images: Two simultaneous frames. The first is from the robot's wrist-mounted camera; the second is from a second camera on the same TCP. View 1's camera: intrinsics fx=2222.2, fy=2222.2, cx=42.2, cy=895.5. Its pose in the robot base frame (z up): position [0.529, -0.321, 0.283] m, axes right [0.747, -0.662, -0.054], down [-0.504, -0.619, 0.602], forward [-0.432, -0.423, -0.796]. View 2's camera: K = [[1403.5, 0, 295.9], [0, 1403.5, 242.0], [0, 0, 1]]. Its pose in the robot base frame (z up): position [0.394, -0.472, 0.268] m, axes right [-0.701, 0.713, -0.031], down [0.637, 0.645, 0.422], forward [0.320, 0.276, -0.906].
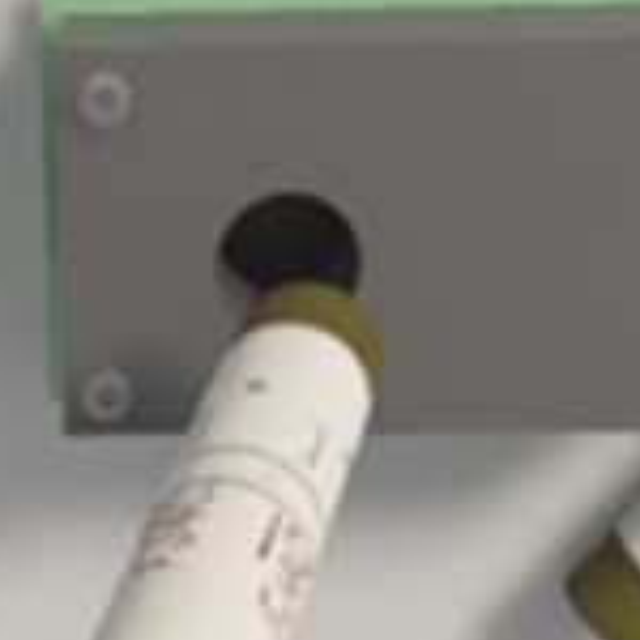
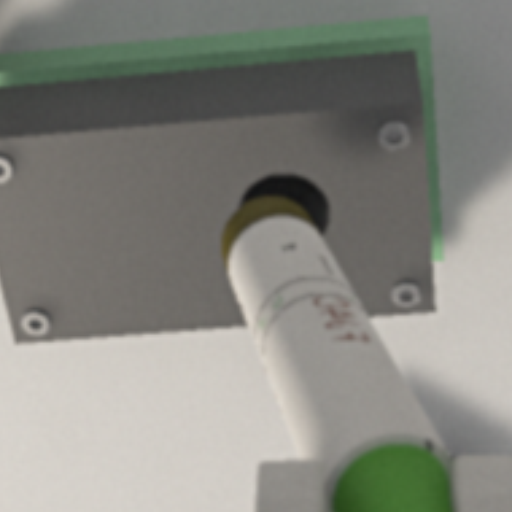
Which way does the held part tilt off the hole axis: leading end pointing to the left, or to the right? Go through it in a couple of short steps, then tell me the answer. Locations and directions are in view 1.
Leading end at (310, 350)
50 mm back along its center line: (213, 585)
If it were straight, that would be at (335, 511)
The difference has a component of 133.1 px to the left
At about 10.77 px/mm, that's 133.1 / 10.77 = 12.4 mm
Its tail end leans asin(12.4 / 50) = 14° that way, so its leading end points to the right
Final answer: right
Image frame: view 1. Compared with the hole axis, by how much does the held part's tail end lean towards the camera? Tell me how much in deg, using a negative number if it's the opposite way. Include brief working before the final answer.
Leading end at (310, 350)
50 mm back along its center line: (213, 585)
If it were straight, that would be at (335, 511)
The difference has a component of 60.2 px further from the camera
At about 10.02 px/mm, that's 60.2 / 10.02 = 6.0 mm
Its tail end leans asin(6.0 / 50) = 7° that way, so its leading end points nearer to the camera
Final answer: -7
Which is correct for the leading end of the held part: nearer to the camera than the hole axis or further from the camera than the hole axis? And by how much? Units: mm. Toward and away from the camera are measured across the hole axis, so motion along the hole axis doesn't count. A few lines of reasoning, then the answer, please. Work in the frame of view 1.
View 1: leading end at (310, 350), hole at (288, 266)
View 2: leading end at (267, 240), hole at (284, 213)
Let g be the gap along the axis, d the offset away from view 1's camera, and s the offset to the right in view 1
s ≈ 1.1 mm
In view 1 it looks 9.3 mm out along the axis: 0.26 g + 0.97 d - 0.01 s = 9.3
In view 2 it looks 4.8 mm out along the axis: 0.5 g - 0.82 d + 0.28 s = 4.8
Solving: g = 17.2 mm, d = 5.0 mm
Final answer: further, 5.0 mm
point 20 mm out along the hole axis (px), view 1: (295, 315)
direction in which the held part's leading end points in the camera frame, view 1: [0.27, -0.63, 0.73]
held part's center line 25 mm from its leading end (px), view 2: (293, 295)
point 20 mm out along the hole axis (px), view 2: (281, 271)
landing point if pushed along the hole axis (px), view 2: (270, 192)
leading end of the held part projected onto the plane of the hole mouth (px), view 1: (304, 307)
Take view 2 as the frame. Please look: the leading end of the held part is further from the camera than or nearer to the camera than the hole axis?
nearer
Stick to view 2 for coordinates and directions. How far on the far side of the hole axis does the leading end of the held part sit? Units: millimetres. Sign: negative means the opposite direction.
-4.4
